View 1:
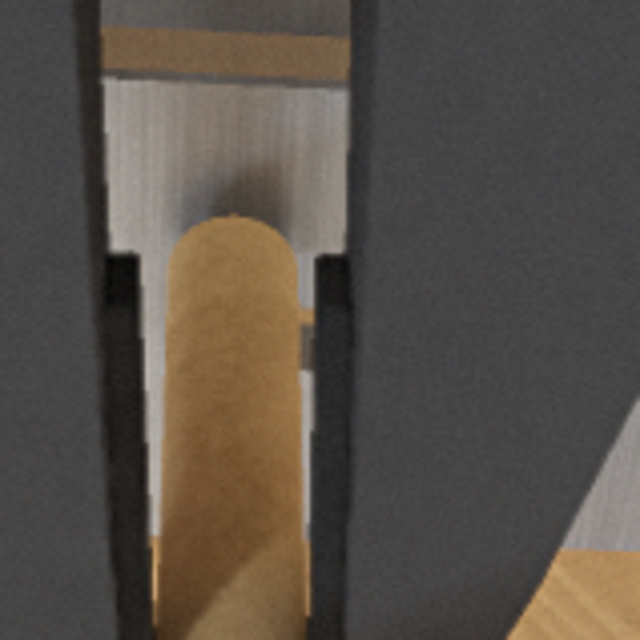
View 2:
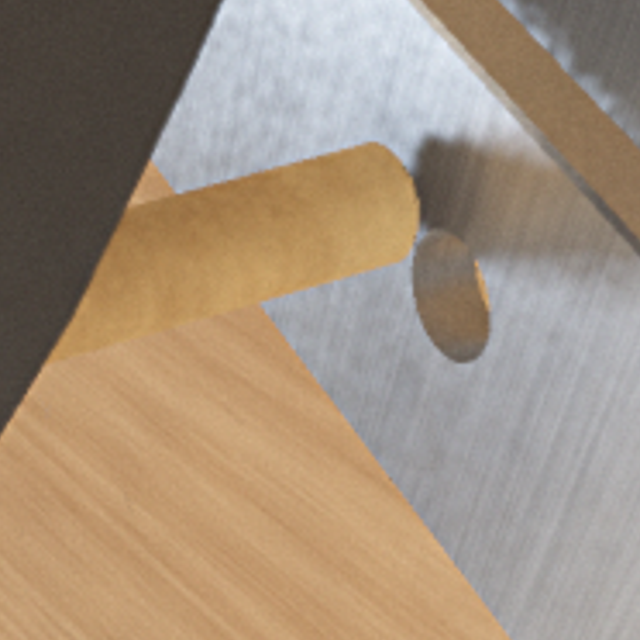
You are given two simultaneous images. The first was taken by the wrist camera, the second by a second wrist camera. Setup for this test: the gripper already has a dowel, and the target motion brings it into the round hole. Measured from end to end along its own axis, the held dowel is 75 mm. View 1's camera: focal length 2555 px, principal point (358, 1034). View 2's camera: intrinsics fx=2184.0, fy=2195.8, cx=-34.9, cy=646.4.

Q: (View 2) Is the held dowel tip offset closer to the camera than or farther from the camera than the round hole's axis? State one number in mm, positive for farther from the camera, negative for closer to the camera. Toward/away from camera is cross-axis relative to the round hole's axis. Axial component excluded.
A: +0.2
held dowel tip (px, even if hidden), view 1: (233, 269)
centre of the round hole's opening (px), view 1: (317, 312)
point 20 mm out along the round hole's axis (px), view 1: (327, 531)
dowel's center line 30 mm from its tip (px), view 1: (231, 619)
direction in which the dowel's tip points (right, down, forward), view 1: [-0.03, -0.77, 0.64]
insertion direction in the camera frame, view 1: [-0.04, -0.77, 0.64]
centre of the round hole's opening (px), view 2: (450, 297)
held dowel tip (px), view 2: (388, 201)
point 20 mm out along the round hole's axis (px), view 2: (164, 385)
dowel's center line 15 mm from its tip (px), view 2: (171, 261)
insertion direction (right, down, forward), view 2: [0.91, -0.30, 0.29]
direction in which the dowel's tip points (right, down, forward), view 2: [0.91, -0.30, 0.29]
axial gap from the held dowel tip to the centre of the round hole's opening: 2.3 mm
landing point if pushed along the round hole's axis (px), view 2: (420, 191)
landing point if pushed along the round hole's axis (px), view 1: (232, 246)
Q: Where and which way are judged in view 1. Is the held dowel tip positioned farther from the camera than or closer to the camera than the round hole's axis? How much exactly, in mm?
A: closer, 4.6 mm
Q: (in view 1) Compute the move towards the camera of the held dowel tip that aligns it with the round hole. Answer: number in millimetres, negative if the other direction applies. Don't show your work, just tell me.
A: -4.6
